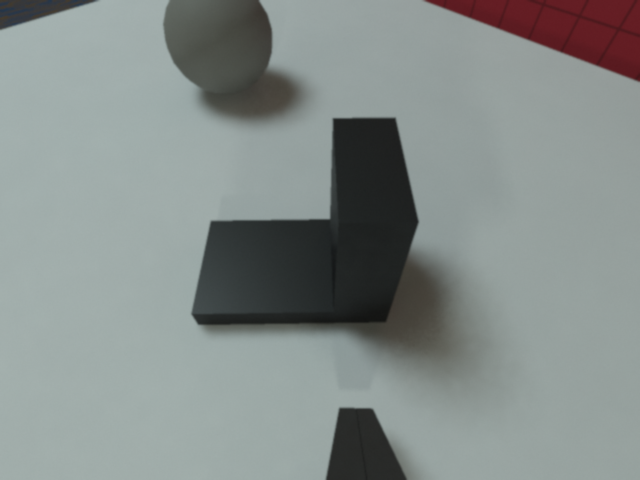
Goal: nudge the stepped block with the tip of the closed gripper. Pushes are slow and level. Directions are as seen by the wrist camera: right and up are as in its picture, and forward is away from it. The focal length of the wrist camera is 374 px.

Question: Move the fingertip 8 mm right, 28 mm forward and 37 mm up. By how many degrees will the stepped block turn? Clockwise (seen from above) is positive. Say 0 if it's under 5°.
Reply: -10

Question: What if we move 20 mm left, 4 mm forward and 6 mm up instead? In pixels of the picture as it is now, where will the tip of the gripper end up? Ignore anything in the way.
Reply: [294, 396]

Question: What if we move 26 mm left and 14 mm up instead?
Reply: [274, 377]
